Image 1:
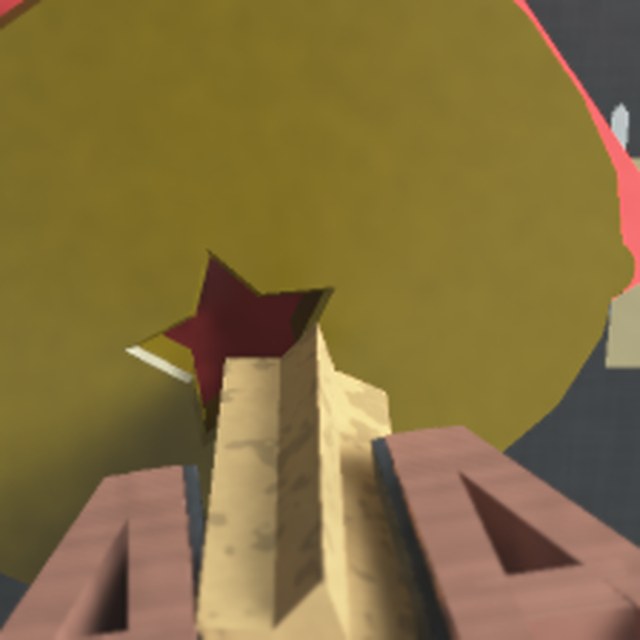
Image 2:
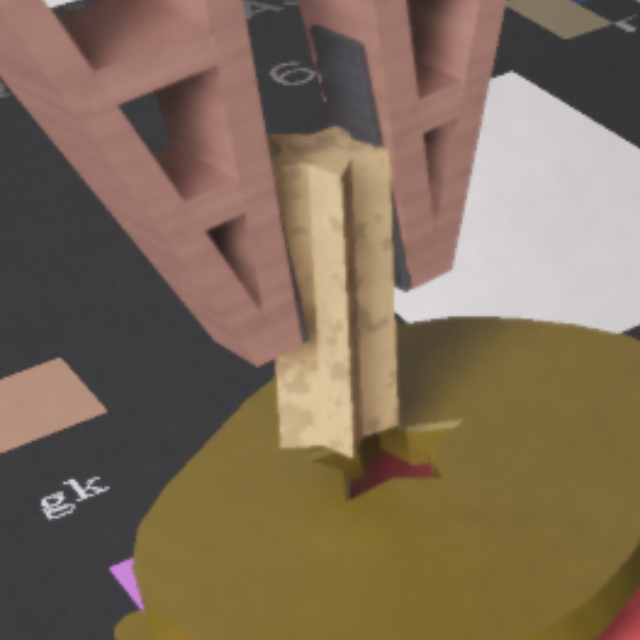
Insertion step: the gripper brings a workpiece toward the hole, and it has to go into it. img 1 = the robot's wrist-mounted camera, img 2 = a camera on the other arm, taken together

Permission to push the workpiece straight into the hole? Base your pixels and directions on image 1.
Not yet. Swing the workpiece's back end 6.7 degrees right and 4.3 degrees away from the camera, pivoting on its tip. Turn it 27.2 degrees counterclockwise, as seen from its back end. Move the workpiece 3.3 mm left and 2.4 mm toward the camera. Then slide it straight in.
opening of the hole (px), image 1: (240, 349)
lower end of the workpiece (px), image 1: (300, 398)
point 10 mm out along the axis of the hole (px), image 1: (254, 429)
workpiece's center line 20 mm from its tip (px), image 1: (301, 581)
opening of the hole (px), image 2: (386, 452)
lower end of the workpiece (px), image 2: (334, 427)
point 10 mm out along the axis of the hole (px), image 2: (367, 362)
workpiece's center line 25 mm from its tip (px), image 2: (322, 181)
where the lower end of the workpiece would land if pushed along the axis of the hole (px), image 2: (342, 460)
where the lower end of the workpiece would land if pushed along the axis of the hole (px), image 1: (293, 370)
